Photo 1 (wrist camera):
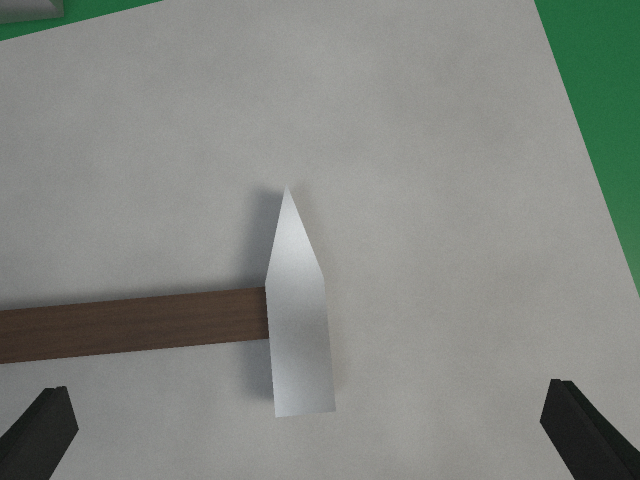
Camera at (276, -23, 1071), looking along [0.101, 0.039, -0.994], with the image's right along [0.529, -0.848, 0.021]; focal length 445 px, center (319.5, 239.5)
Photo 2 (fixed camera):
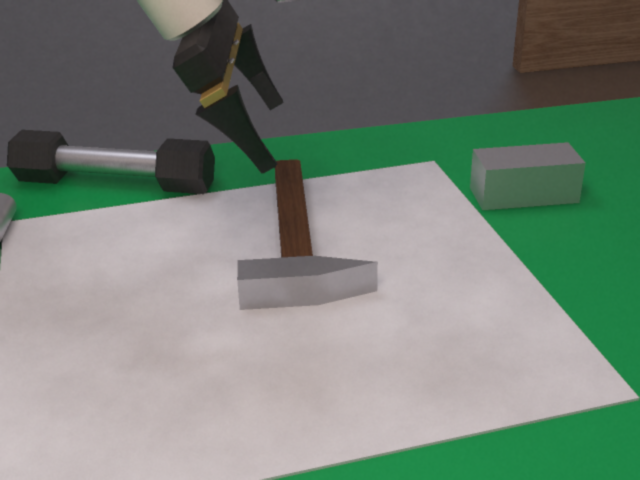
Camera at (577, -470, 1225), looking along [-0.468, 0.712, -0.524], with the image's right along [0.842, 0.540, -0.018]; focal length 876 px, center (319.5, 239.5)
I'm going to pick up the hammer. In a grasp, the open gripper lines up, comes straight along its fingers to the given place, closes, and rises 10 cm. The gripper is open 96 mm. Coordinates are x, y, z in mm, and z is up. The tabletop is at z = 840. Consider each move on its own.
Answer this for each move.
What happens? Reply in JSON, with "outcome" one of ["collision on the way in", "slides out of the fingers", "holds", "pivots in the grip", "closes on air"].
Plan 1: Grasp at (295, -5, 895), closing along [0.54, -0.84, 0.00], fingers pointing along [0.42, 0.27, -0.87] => {"outcome": "closes on air"}
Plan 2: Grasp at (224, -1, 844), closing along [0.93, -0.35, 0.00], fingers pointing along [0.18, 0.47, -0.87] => {"outcome": "collision on the way in"}
